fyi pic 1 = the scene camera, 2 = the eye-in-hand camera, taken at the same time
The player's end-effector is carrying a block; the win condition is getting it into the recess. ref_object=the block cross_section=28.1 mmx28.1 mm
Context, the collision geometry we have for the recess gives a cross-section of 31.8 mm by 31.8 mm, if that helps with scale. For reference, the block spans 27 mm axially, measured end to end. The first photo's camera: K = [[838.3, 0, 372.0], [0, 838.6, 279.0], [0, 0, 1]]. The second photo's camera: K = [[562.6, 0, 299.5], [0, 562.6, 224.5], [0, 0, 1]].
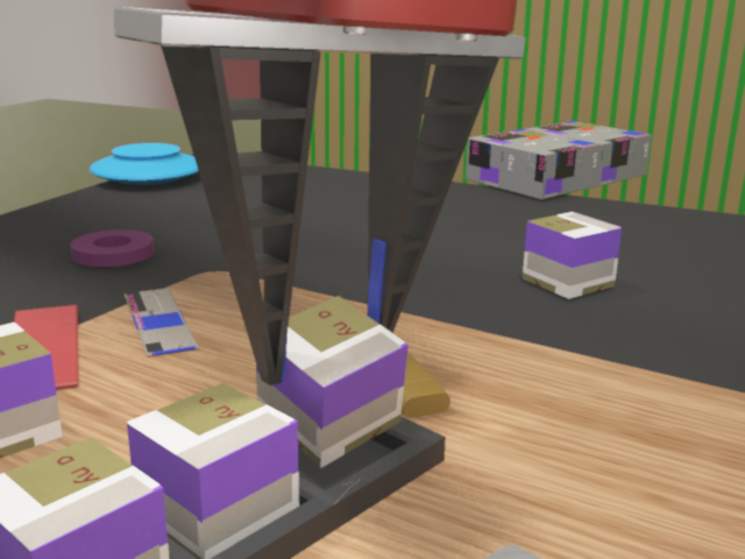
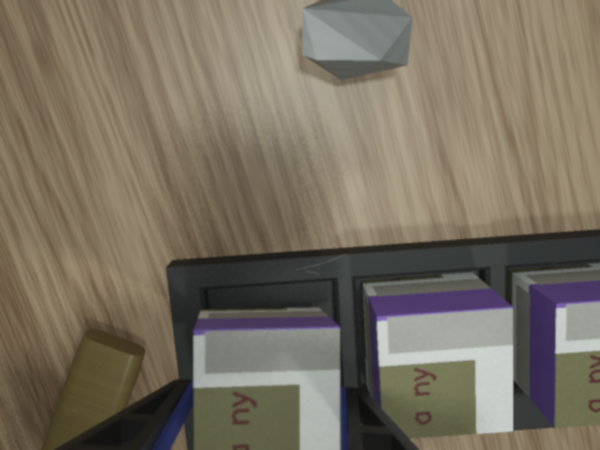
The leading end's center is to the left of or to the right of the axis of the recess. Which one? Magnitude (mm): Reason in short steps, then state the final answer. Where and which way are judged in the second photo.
Leading end at [260, 367], recess at [273, 348]
Gap along the axis ≈ 5.2 mm
Pushed straight in, it lands at [261, 358]
Its miss has a component of 11.0 px to the left
Scale that way ≈ 4.03 px/mm
Offset = 11.0 / 4.03 = 2.7 mm
=> Left, 2.7 mm
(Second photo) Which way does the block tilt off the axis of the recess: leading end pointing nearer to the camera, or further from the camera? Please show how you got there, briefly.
Leading end at [260, 367]
20 mm back along its center line: [265, 391]
If it were straight, that would be at [255, 409]
The difference has a component of 18.0 px nearer to the camera
At about 4.53 px/mm, that's 18.0 / 4.53 = 4.0 mm
Its rear end leans asin(4.0 / 20) = 12° that way, so its leading end points further from the camera
=> Further
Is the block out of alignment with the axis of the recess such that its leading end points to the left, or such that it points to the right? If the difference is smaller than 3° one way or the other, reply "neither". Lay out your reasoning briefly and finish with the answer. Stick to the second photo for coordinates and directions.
Leading end at [260, 367]
20 mm back along its center line: [265, 391]
If it were straight, that would be at [255, 409]
The difference has a component of 8.6 px to the right
At about 4.9 px/mm, that's 8.6 / 4.9 = 1.8 mm
Its rear end leans asin(1.8 / 20) = 5° that way, so its leading end points to the left
=> Left
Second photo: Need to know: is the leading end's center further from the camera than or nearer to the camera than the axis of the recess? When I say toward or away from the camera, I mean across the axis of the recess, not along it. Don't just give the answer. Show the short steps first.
The second photo: leading end at [260, 367], recess at [273, 348]
The first photo: leading end at [328, 416], recess at [326, 440]
Let g be the gap along the axis, d the offset away from the second photo's camera, and s the offset to the right in the second photo
s ≈ -2.7 mm
In the second photo it looks 4.7 mm out along the axis: 0.39 g + 0.92 d + 0.02 s = 4.7
In the first photo it looks 6.5 mm out along the axis: 0.85 g + 0.43 d - 0.29 s = 6.5
Solving: g = 5.2 mm, d = 2.9 mm
=> Further
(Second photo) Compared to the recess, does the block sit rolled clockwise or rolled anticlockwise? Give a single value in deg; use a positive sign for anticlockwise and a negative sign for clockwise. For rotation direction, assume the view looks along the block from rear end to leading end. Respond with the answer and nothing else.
-5
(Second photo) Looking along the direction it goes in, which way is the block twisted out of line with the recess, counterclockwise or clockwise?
It's twisted 5° clockwise out of line.
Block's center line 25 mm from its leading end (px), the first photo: [331, 343]
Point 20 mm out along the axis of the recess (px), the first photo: [325, 374]
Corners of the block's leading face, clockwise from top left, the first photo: [256, 410], [334, 370], [400, 422], [320, 468]
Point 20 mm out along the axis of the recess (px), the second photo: [270, 385]
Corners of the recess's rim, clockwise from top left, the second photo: [203, 291], [334, 281], [341, 402], [216, 411]
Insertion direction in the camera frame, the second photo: [-0.01, -0.18, 0.98]
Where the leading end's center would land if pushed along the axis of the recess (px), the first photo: [328, 432]
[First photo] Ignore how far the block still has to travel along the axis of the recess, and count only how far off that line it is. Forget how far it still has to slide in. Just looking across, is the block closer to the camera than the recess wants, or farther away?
farther away
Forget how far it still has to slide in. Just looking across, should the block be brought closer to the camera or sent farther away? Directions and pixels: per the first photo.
closer
